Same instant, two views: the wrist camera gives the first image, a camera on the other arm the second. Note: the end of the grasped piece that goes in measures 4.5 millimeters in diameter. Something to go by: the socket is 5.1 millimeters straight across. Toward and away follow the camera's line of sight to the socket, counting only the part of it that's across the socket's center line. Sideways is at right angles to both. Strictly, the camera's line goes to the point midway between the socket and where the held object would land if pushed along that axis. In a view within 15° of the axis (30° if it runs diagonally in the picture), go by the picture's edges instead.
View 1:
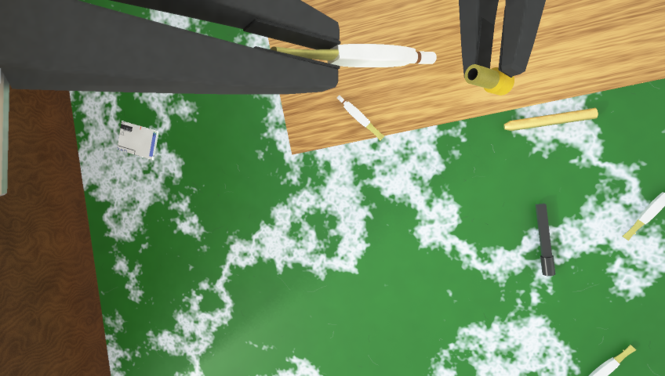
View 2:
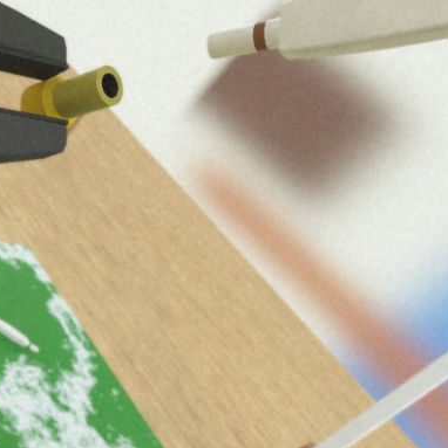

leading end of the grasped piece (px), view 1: (432, 57)
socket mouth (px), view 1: (472, 74)
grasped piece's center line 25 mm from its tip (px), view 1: (382, 56)
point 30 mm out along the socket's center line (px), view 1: (423, 59)
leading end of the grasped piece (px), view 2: (211, 46)
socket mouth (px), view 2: (110, 85)
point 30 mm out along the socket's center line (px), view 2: (241, 41)
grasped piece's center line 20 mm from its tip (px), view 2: (335, 21)
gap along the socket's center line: 25.4 mm
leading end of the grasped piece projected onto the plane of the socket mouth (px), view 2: (104, 83)
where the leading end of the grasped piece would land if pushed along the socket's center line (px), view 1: (472, 70)

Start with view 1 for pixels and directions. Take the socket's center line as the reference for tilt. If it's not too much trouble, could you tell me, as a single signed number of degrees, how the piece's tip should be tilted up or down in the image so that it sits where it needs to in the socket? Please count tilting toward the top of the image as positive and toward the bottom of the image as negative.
-10.1°

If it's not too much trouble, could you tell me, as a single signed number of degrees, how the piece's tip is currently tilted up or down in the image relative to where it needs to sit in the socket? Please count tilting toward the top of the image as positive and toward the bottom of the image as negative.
+10.1°

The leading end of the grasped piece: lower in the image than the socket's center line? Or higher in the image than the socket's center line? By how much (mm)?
higher, 1.6 mm

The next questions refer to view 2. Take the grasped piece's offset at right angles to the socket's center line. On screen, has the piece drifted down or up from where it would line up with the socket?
Up

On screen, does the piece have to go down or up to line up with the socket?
Down
